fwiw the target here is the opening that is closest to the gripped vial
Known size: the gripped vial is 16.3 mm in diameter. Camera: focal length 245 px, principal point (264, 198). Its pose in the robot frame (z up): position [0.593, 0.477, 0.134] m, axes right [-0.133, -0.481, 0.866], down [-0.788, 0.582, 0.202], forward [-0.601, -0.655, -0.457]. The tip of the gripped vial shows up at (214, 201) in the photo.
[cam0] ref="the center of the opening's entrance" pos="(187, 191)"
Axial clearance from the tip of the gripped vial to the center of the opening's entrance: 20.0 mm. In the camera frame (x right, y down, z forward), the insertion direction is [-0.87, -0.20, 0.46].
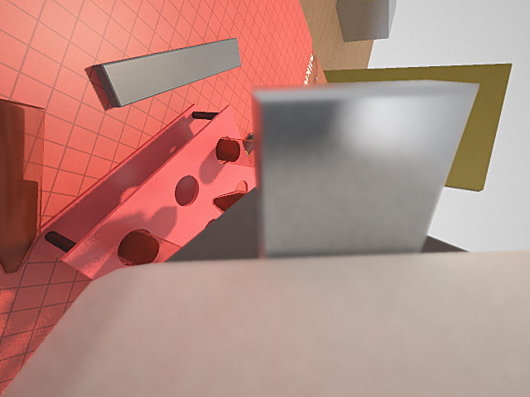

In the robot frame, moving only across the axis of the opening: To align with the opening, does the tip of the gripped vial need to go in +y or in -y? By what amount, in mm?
-y, 1.1 mm
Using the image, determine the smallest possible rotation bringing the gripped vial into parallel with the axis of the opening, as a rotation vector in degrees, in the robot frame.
[-1, -2, 0]
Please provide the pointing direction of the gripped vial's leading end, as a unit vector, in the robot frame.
[-0.04, 0.01, -1.00]
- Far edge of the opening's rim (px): (198, 194)
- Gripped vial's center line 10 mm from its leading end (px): (229, 204)
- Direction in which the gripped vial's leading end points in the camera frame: [-0.87, -0.17, 0.47]
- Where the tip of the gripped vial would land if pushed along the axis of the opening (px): (186, 193)
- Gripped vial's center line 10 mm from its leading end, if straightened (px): (229, 205)
